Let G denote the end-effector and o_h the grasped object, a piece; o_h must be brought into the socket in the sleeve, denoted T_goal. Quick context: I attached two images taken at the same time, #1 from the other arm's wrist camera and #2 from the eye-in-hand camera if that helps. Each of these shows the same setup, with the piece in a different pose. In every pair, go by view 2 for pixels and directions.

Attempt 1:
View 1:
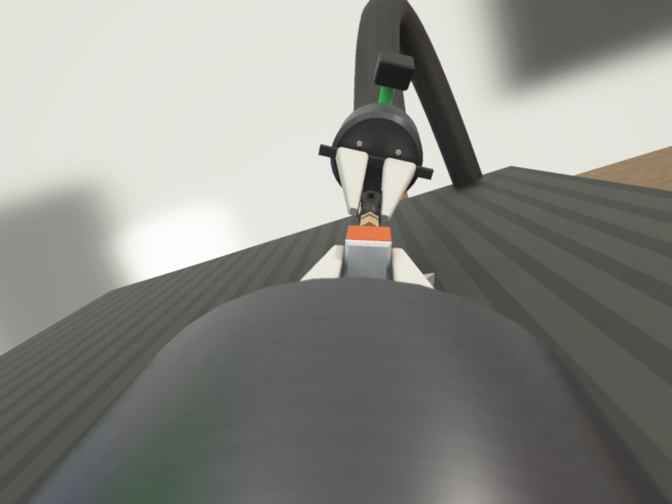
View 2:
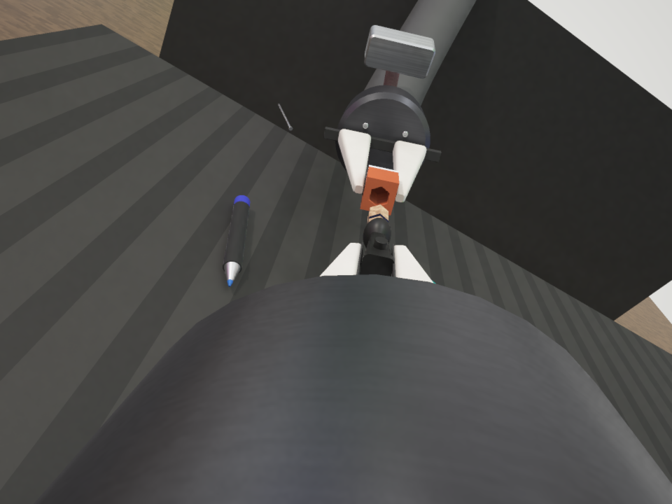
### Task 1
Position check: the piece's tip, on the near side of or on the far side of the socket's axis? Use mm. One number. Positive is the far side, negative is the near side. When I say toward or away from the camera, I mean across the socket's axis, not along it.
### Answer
-0.1
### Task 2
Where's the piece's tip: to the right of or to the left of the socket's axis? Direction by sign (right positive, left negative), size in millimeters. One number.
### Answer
-0.1
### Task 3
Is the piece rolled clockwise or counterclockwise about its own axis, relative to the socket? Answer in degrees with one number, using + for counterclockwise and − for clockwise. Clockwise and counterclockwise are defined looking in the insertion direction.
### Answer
0

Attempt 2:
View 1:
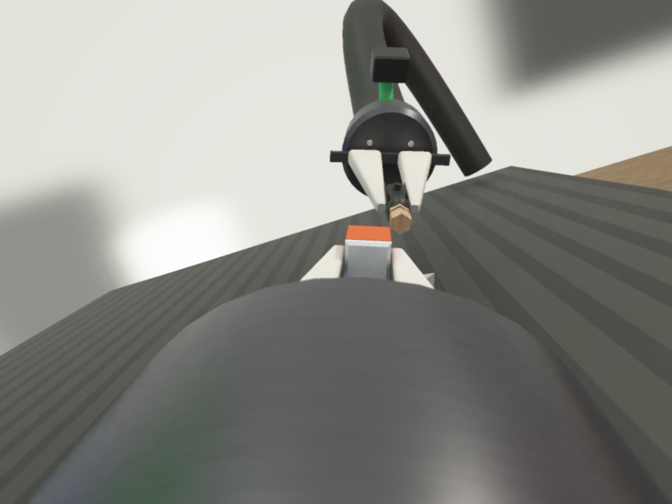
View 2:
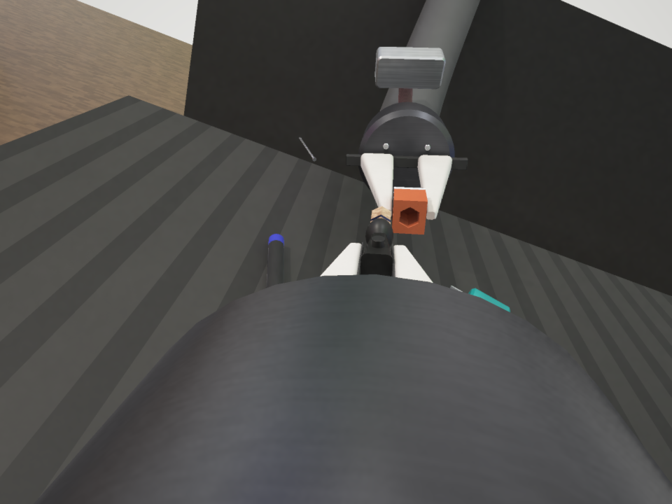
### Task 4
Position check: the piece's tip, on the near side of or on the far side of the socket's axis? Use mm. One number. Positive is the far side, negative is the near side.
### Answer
-8.2
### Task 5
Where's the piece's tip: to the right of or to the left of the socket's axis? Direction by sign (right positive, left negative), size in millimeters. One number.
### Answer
-15.3
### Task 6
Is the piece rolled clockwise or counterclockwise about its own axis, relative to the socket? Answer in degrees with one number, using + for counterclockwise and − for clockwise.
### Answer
0

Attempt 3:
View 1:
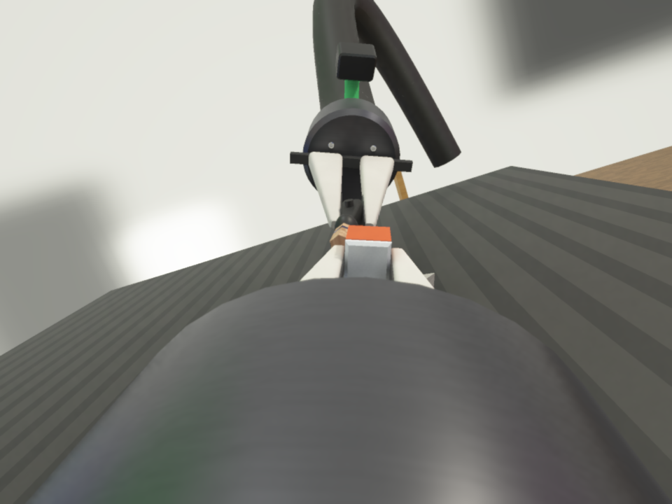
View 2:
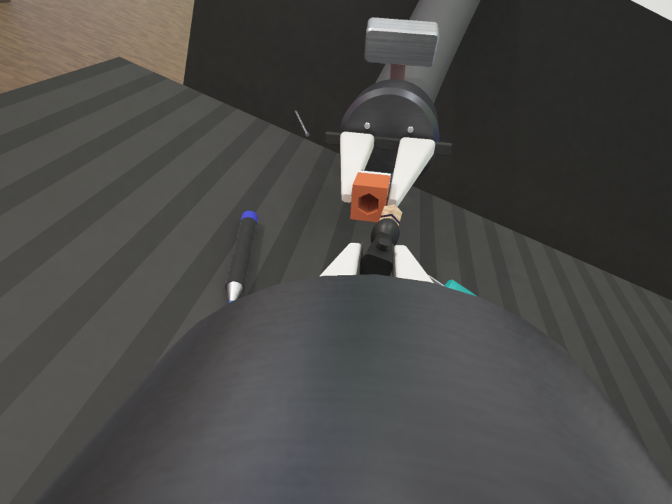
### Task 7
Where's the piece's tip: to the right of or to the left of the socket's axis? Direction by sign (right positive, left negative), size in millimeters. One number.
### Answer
13.3
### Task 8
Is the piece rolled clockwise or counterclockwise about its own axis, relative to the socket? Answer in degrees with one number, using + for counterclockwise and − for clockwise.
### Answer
-12

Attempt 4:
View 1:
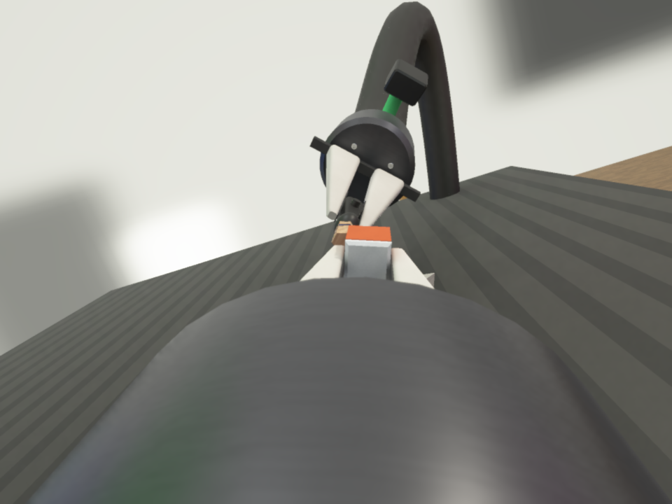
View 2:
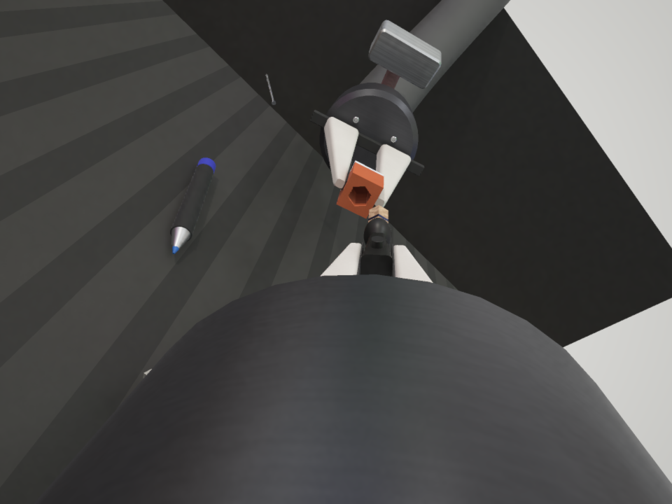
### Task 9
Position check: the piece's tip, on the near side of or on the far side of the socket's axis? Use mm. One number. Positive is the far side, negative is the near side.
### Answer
5.9
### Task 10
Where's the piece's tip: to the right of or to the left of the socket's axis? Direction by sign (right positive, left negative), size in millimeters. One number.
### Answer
11.1

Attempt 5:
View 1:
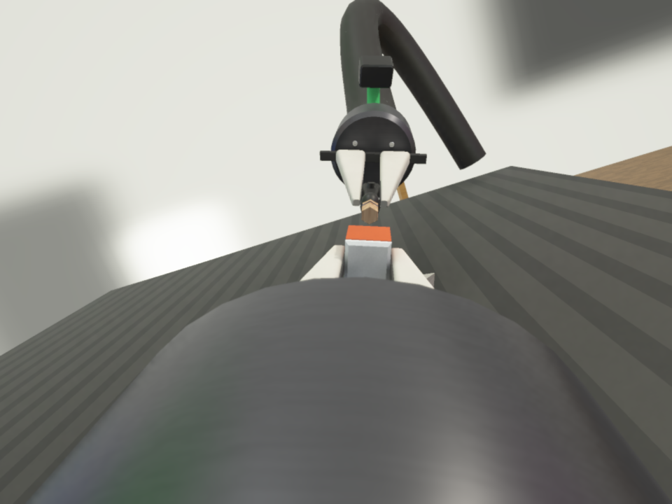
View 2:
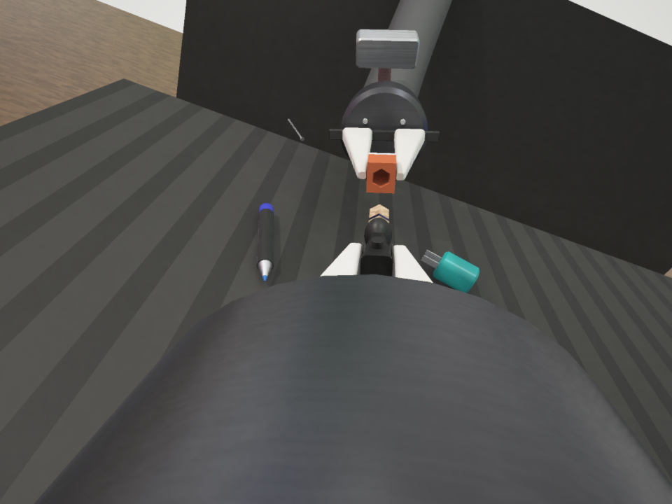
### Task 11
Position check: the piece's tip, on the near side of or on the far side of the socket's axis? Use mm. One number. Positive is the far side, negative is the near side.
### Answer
0.0
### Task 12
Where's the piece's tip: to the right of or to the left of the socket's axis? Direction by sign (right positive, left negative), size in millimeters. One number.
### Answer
0.0
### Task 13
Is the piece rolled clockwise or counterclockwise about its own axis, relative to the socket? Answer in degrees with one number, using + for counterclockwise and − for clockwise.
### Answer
0
